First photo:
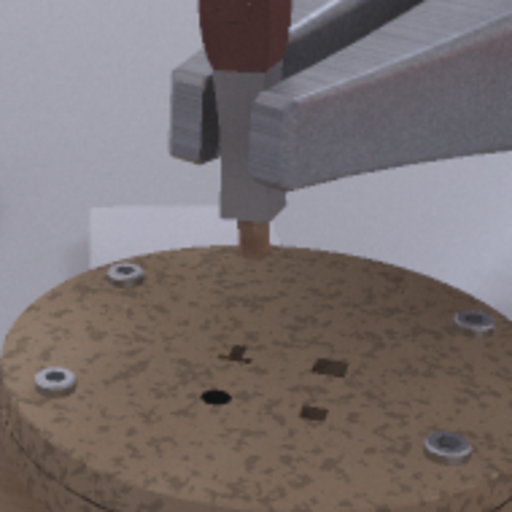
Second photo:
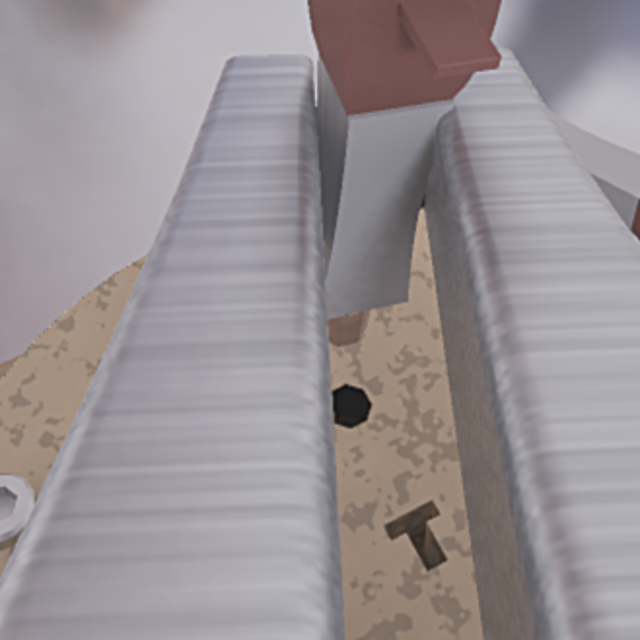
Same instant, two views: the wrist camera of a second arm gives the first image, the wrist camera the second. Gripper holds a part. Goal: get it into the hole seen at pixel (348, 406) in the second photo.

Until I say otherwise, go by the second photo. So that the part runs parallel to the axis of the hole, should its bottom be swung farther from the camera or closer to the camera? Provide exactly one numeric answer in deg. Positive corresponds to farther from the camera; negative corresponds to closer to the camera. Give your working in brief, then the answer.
If it were straight, the part would be seen about 34° from end-on
It's seen about 36° from end-on
Its top leans 36 - 34 = 2° farther from the camera, so its bottom points closer to the camera
So: +2
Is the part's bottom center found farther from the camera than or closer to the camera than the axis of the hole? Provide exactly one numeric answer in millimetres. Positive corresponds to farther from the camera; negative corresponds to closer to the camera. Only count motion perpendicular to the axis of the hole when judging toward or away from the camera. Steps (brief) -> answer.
The second photo: bottom at (340, 324), hole at (348, 406)
The first photo: bottom at (254, 254), hole at (216, 397)
Let g be the gap along the axis, d the offset away from the second photo's camera, and s the offset to the right in the second photo
s ≈ -0.9 mm
In the second photo it looks 6.4 mm out along the axis: 0.5 g + 0.86 d + 0.01 s = 6.4
In the first photo it looks 21.7 mm out along the axis: 0.86 g - 0.39 d + 0.33 s = 21.7
Solving: g = 22.9 mm, d = -5.9 mm
So: -5.9
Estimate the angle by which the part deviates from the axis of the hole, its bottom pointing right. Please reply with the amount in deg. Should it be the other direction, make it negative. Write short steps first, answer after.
Bottom at (340, 324)
30 mm back along its center line: (386, 68)
If it were straight, that would be at (342, 72)
The difference has a component of 43.5 px right
At about 14.24 px/mm, that's 43.5 / 14.24 = 3.1 mm
Its top leans asin(3.1 / 30) = 6° that way, so its bottom points left
So: -6
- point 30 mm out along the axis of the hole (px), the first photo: (226, 220)
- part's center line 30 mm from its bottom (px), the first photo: (247, 59)
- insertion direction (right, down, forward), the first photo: [0.05, 0.88, 0.47]
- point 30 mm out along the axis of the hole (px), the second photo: (352, 217)
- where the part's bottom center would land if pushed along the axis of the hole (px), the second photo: (338, 461)
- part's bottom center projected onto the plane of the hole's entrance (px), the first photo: (245, 386)
